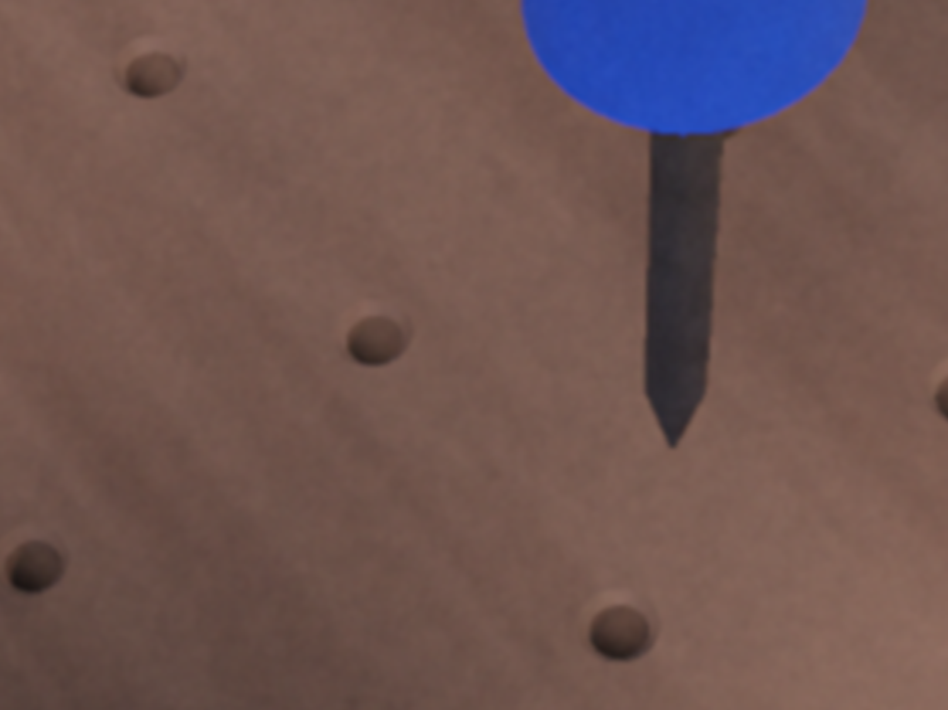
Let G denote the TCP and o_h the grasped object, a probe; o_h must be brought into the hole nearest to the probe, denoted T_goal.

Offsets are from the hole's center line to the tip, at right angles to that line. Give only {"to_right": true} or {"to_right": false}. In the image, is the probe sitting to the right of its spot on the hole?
{"to_right": true}
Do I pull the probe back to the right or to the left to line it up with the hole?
left
